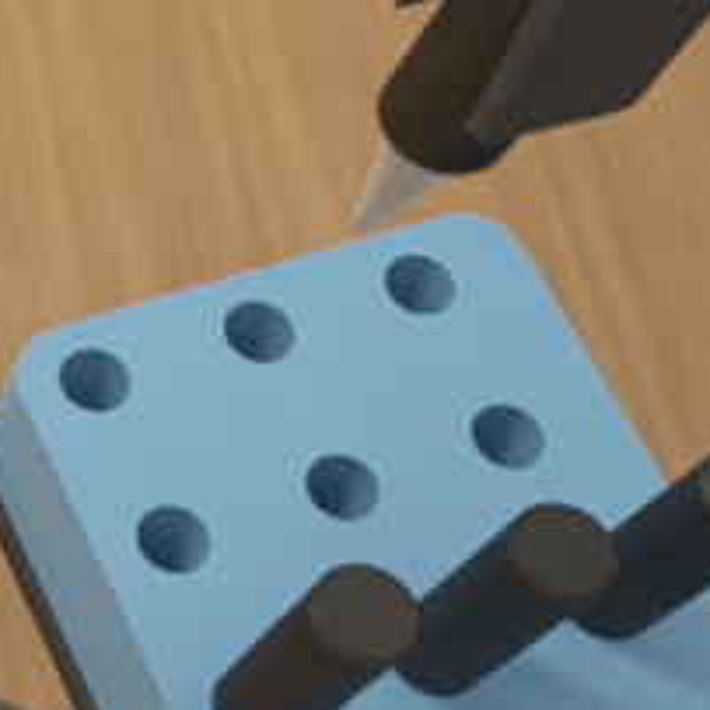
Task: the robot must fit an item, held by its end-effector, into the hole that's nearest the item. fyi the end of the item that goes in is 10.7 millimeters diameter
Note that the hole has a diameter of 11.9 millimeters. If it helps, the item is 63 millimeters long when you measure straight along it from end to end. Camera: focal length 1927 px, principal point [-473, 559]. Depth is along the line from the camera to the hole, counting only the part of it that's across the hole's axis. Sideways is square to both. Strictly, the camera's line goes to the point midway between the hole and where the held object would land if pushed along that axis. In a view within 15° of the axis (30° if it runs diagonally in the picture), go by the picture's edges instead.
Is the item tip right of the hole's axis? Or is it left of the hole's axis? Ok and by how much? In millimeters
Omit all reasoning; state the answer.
5.6 mm left
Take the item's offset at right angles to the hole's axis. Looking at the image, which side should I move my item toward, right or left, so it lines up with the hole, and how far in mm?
Right, 5.6 mm
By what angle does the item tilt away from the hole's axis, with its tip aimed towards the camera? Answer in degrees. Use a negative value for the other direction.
-2
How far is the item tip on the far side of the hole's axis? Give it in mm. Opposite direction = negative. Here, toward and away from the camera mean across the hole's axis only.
+3.1
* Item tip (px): [361, 225]
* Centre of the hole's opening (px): [173, 539]
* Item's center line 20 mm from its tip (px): [433, 132]
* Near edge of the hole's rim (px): [152, 565]
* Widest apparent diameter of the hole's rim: 78 px
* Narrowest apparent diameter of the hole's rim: 66 px
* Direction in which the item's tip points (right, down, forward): [0.01, 0.35, 0.94]
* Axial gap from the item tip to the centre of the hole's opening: 81.1 mm
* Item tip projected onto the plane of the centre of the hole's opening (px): [153, 504]
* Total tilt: 3°
